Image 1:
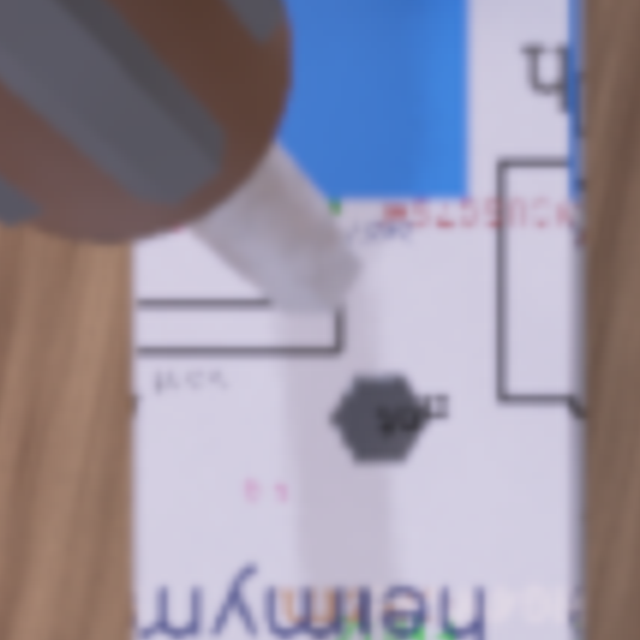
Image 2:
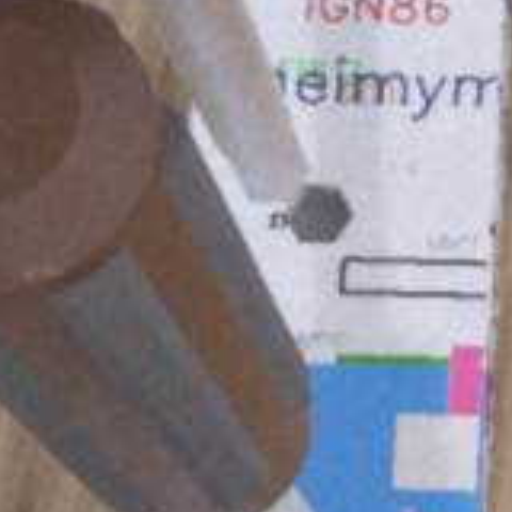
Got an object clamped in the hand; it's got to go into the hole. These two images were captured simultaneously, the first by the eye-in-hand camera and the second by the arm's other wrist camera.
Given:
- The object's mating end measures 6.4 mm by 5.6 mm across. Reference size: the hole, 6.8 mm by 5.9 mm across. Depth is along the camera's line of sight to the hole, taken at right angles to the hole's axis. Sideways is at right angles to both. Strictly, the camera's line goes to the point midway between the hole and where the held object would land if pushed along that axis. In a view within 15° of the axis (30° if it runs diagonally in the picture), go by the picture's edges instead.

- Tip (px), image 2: (272, 172)
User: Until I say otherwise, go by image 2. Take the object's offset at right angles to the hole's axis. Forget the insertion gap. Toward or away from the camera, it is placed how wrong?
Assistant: Too much toward the camera
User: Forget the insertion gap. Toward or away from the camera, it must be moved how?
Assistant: Away from the camera
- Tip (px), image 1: (310, 266)
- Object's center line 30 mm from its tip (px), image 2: (201, 15)
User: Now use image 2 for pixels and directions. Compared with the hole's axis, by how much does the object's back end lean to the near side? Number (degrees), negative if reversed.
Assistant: 1
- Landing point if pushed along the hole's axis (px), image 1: (376, 327)
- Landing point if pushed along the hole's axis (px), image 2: (315, 275)
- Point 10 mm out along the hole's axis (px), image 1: (356, 401)
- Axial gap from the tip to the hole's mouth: 26 mm
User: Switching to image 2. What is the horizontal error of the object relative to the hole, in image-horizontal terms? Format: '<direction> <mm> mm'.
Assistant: left 2 mm
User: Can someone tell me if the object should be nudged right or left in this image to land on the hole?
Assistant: It should be nudged right.
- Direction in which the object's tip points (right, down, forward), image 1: [0.00, 0.01, 1.00]
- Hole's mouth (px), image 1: (379, 418)
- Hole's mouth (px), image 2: (318, 213)
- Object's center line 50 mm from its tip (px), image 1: (109, 59)
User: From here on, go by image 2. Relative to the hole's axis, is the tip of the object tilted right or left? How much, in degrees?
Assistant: Right, 1°
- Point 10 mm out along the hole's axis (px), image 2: (303, 174)
